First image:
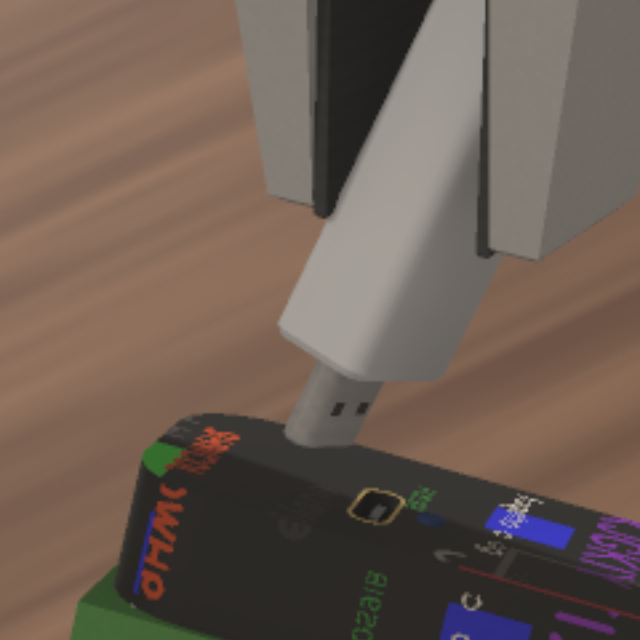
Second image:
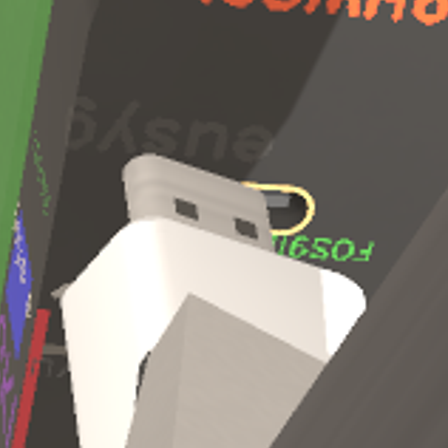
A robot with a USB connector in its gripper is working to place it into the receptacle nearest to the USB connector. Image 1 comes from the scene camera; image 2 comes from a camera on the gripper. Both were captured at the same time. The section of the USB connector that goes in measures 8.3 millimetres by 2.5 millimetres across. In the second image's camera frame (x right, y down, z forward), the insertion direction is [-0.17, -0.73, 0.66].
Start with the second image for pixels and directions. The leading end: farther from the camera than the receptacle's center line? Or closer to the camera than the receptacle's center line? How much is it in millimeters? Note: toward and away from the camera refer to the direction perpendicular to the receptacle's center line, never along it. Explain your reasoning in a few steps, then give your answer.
The second image: leading end at (194, 183), receptacle at (232, 207)
The first image: leading end at (317, 440), receptacle at (376, 506)
Let g be the gap along the axis, d the offset away from the second image's camera, and s the offset to the right in the second image
s ≈ -1.7 mm
In the second image it looks -1.7 mm out along the axis: 0.63 g + 0.78 d + 0.01 s = -1.7
In the first image it looks 3.7 mm out along the axis: 0.96 g + 0.07 d + 0.26 s = 3.7
Solving: g = 4.8 mm, d = -6.0 mm
Answer: closer, 6.0 mm
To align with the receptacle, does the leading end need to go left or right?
right
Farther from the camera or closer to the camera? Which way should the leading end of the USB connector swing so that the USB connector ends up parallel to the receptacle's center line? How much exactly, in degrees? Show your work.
If it were straight, the USB connector would be seen about 38° from end-on
It's seen about 50° from end-on
Its back end leans 50 - 38 = 12° farther from the camera, so its leading end points closer to the camera
Answer: farther, 12°
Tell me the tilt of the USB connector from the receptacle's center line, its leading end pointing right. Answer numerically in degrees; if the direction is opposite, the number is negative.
3
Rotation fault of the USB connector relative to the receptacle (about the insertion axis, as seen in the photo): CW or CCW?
CW
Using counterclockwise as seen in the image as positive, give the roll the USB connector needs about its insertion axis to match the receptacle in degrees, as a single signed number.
21
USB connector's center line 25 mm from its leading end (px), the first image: (467, 134)
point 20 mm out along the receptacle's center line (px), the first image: (439, 249)
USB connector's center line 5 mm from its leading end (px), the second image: (207, 259)
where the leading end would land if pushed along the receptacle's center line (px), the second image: (180, 127)
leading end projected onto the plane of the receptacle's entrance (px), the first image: (303, 500)
